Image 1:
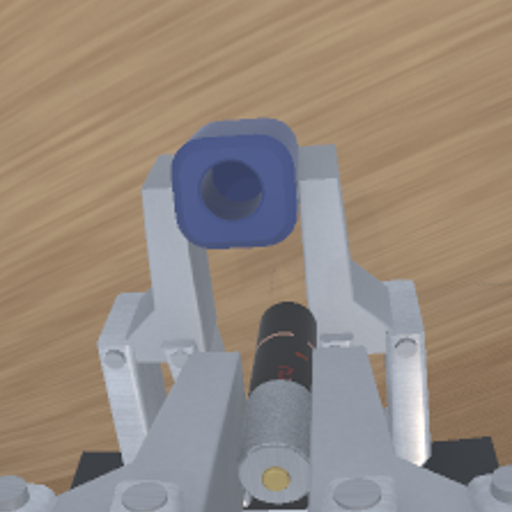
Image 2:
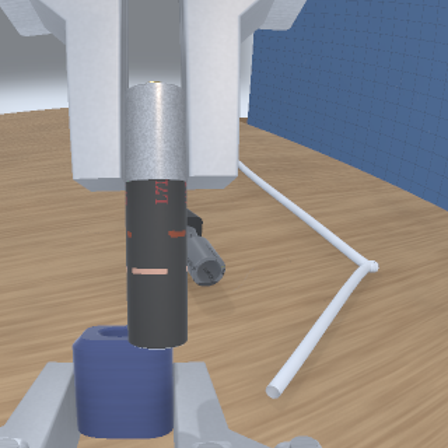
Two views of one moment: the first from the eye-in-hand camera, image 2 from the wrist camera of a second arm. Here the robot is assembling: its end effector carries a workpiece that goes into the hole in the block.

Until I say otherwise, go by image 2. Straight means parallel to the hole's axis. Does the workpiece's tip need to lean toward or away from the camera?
It needs to lean toward the camera.
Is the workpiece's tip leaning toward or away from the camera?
It's leaning away from the camera.
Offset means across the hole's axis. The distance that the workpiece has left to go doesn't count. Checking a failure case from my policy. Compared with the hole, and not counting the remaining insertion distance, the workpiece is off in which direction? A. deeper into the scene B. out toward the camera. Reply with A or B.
B
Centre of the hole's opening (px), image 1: (230, 192)
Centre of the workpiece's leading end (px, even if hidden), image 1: (288, 326)
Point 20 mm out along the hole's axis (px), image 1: (214, 223)
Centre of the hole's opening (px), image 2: (122, 331)
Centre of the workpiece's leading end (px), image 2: (157, 341)
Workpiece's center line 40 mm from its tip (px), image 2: (154, 112)
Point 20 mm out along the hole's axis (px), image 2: (120, 245)
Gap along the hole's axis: 3.3 mm
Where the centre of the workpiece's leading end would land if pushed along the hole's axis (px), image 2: (158, 359)
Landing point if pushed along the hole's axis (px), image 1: (289, 319)
